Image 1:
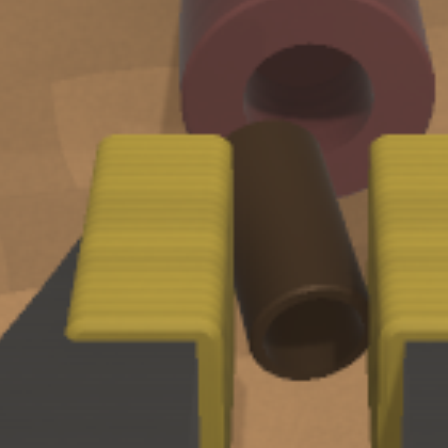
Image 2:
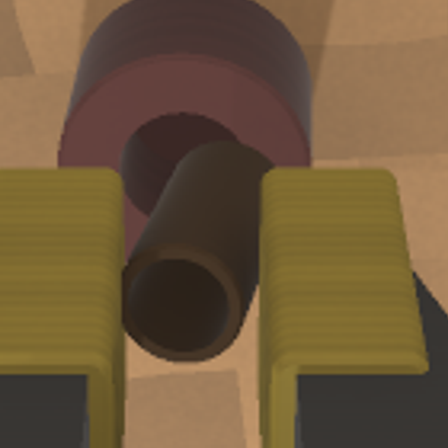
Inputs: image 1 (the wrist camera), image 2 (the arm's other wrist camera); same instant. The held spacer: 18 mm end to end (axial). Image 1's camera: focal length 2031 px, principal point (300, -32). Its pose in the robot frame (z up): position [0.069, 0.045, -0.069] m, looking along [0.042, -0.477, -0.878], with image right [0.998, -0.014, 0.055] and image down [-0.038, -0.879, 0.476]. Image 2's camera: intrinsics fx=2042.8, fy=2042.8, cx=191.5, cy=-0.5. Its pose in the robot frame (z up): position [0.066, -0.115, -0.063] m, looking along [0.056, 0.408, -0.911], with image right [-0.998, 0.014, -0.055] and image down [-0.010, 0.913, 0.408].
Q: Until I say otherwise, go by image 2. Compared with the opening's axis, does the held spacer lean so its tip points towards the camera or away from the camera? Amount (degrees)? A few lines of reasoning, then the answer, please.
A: If it were straight, the held spacer would be seen about 30° from end-on
It's seen about 26° from end-on
Its tail end leans 30 - 26 = 4° towards the camera, so its tip points away from the camera
Answer: Away, 4 degrees

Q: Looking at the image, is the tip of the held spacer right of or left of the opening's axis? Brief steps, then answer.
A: Tip at (228, 196), opening at (184, 170)
Gap along the axis ≈ 6.6 mm
Pushed straight in, it lands at (231, 153)
Its miss has a component of 45.4 px right
Scale that way ≈ 12.99 px/mm
Offset = 45.4 / 12.99 = 3.5 mm
Answer: Right

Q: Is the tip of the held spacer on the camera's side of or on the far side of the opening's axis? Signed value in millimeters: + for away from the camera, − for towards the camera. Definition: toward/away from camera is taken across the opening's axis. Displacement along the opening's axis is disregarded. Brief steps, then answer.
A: Image 2: tip at (228, 196), opening at (184, 170)
Image 1: tip at (264, 166), opening at (308, 100)
Let g be the gap along the axis, d the offset away from image 2's camera, and s the offset to the right in image 2
s ≈ 3.5 mm
In image 2 it looks 1.5 mm out along the axis: 0.49 g + 0.87 d - 0.02 s = 1.5
In image 1 it looks 4.6 mm out along the axis: 0.53 g - 0.83 d - 0.15 s = 4.6
Solving: g = 6.6 mm, d = -1.9 mm
Answer: -1.9

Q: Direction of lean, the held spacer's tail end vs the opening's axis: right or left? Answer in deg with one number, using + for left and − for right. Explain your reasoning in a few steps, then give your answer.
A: Tip at (228, 196)
10 mm back along its center line: (202, 253)
If it were straight, that would be at (222, 267)
The difference has a component of 21.6 px left
At about 14.42 px/mm, that's 21.6 / 14.42 = 1.5 mm
Its tail end leans asin(1.5 / 10) = 9° that way, so its tip points right
Answer: +9

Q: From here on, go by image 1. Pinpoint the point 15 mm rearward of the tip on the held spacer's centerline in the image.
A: (304, 305)

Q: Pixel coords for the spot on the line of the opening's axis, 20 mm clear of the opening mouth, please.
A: (325, 256)

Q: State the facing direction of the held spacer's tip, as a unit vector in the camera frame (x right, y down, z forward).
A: [-0.20, -0.55, 0.81]

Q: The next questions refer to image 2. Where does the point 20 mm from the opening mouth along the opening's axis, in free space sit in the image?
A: (167, 312)

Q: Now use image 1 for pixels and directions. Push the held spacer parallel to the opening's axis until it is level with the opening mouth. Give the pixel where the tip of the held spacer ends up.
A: (261, 119)

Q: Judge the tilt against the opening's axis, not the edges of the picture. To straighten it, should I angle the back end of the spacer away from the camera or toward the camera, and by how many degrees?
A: Toward the camera, 6 degrees
